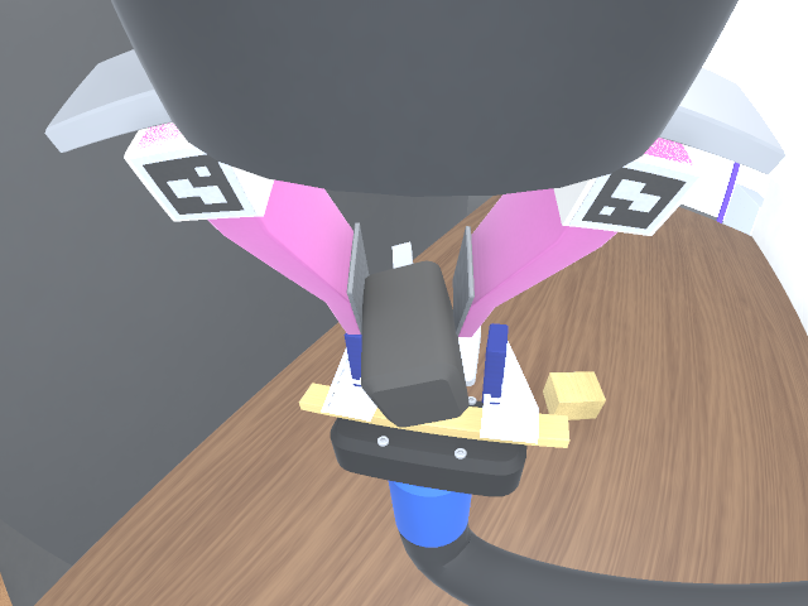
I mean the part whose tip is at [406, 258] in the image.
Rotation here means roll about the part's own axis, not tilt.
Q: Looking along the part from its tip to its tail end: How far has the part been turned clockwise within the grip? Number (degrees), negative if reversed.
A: 17
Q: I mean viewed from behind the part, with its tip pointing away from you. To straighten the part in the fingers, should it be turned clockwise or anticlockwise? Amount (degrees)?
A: Clockwise, 17 degrees
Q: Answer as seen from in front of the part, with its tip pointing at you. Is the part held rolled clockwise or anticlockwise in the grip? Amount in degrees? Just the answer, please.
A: Clockwise, 17 degrees
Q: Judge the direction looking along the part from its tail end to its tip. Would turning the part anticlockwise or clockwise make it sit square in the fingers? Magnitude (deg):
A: Clockwise, 17 degrees
